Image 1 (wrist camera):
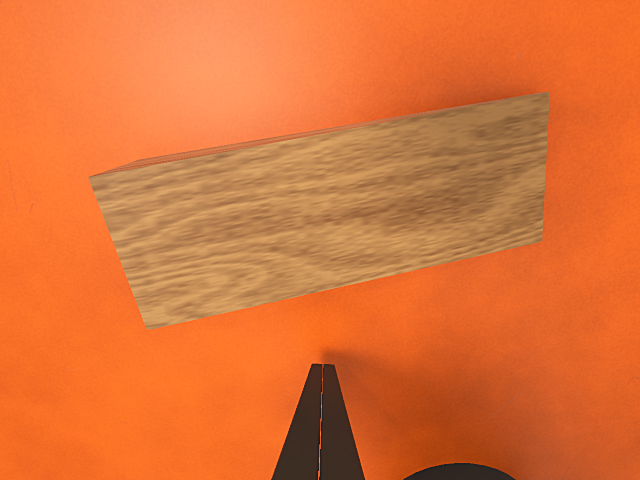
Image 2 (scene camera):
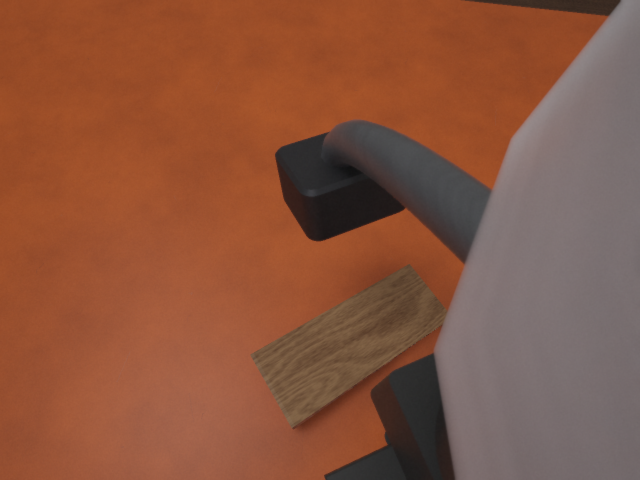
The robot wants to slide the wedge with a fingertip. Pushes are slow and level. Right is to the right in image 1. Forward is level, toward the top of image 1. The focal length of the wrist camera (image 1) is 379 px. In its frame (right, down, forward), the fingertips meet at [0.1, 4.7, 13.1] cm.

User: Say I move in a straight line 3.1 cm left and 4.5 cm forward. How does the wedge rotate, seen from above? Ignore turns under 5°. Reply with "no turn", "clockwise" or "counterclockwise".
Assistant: clockwise

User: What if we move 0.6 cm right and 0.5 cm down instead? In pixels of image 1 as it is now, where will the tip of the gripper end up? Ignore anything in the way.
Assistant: [338, 366]
